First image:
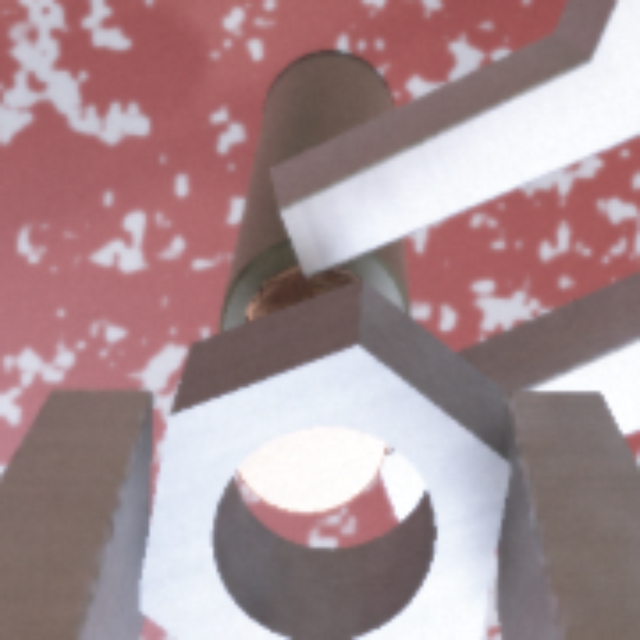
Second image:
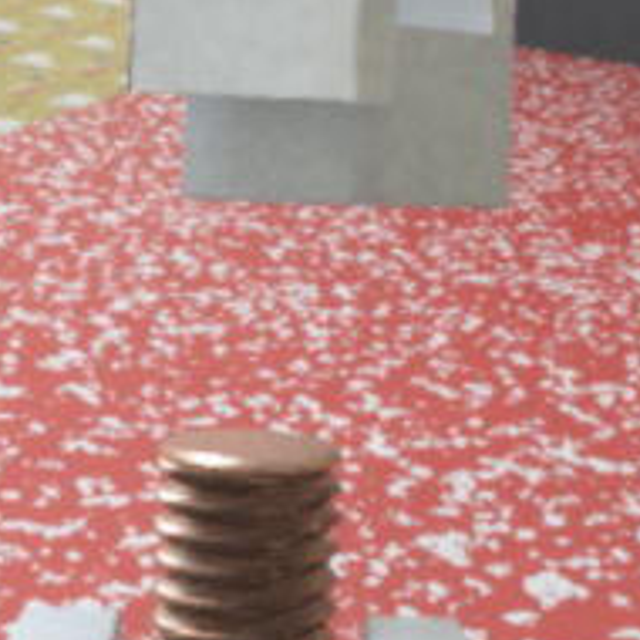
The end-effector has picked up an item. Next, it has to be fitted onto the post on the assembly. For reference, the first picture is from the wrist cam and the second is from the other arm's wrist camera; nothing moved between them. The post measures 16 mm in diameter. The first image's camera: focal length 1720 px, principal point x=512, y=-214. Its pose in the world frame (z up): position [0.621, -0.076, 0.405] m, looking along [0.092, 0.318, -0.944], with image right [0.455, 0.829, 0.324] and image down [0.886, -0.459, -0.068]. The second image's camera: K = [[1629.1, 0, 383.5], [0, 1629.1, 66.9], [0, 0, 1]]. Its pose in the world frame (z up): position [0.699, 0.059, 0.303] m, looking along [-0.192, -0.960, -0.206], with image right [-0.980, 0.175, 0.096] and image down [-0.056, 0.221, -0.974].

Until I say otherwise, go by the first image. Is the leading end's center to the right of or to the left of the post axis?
right

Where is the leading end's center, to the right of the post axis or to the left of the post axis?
right

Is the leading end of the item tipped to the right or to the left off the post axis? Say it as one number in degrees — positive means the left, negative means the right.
-1.6

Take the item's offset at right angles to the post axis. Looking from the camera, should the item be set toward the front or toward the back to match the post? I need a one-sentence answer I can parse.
It should be set toward the back.

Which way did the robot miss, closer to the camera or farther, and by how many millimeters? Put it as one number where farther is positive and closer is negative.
-8 mm

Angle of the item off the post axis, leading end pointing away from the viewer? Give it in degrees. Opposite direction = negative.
-1.5
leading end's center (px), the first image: x=332, y=451
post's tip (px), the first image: x=309, y=436
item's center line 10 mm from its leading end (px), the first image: x=327, y=512
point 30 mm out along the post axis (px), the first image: x=298, y=605
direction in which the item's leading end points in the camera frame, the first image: [-0.06, -0.08, 0.99]
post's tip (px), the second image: x=251, y=443
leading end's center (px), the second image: x=342, y=205
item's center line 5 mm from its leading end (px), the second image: x=344, y=144
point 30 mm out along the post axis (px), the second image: x=269, y=89
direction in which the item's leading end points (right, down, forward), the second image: [-0.03, 1.00, -0.09]
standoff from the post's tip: 21 mm
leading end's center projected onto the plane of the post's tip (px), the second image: x=330, y=457
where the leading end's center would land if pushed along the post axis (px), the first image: x=335, y=354

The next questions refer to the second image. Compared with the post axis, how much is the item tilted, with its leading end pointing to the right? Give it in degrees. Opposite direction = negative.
0.8

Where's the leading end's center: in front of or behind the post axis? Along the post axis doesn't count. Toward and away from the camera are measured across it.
in front

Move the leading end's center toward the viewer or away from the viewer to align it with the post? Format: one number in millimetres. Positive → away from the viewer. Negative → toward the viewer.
5

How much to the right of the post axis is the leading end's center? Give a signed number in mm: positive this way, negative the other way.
7
